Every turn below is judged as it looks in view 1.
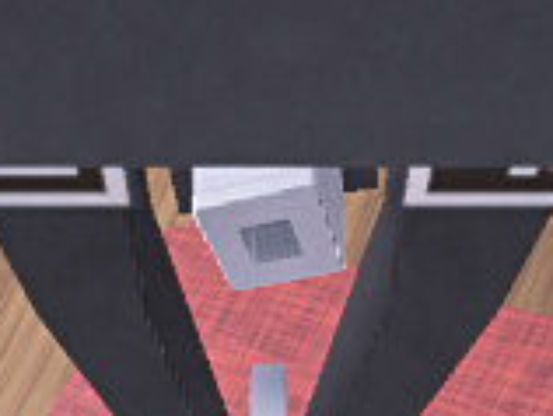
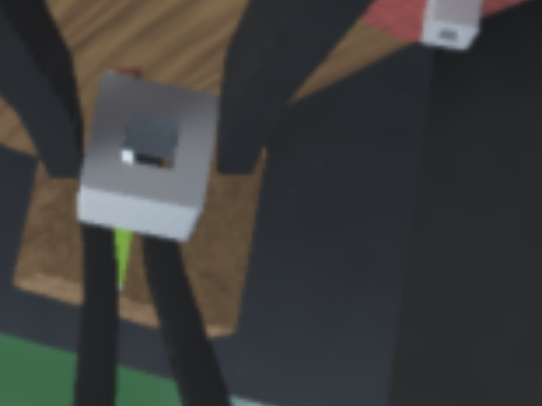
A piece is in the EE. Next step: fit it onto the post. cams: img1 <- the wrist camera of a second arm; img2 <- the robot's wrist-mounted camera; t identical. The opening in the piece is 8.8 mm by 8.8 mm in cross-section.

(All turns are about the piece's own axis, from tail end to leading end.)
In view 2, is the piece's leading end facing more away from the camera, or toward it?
Away

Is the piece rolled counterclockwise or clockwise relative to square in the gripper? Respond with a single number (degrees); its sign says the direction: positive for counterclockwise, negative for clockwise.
10.9
